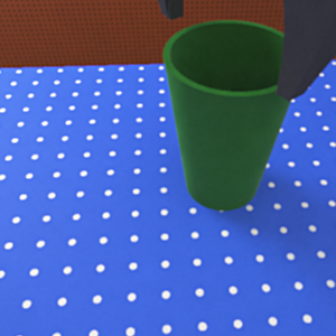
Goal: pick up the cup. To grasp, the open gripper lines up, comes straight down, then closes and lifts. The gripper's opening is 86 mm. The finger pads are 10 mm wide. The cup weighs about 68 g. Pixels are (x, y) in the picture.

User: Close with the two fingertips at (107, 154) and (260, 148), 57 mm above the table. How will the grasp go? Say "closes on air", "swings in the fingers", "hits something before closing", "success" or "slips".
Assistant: hits something before closing
